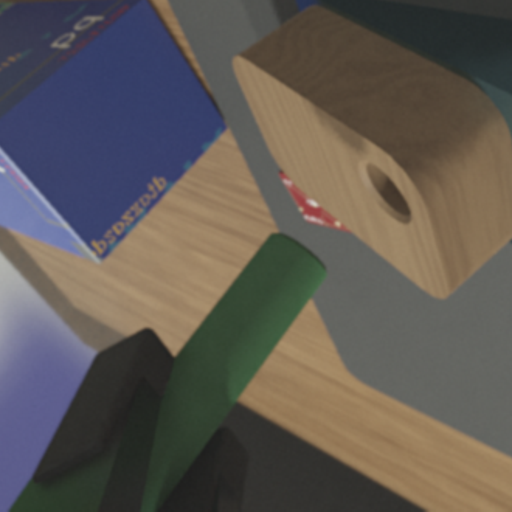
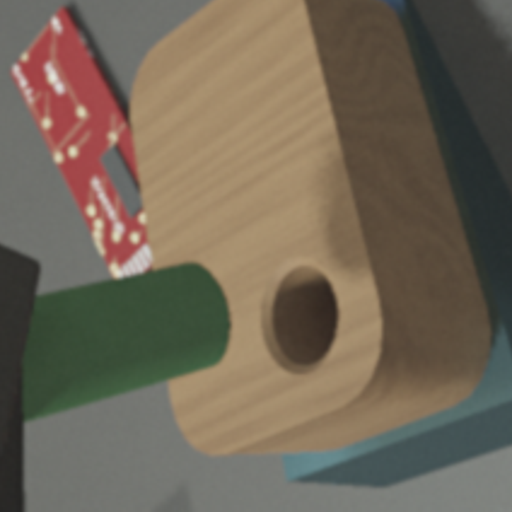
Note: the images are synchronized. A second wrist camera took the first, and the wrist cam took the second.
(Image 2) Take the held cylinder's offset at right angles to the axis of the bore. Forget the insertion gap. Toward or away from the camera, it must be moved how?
Away from the camera

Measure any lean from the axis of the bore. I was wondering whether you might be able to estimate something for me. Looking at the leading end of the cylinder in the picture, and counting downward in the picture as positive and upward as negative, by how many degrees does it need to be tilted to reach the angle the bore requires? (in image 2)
+14°

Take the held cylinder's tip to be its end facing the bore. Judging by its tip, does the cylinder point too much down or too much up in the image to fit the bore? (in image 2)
up

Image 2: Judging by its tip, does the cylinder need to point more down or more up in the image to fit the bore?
down

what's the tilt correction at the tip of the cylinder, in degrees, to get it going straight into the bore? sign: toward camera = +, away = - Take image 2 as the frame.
-3°

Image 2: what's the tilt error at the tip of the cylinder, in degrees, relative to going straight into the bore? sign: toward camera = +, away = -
+3°

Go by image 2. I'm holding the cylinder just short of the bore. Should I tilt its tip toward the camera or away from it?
Away from the camera.
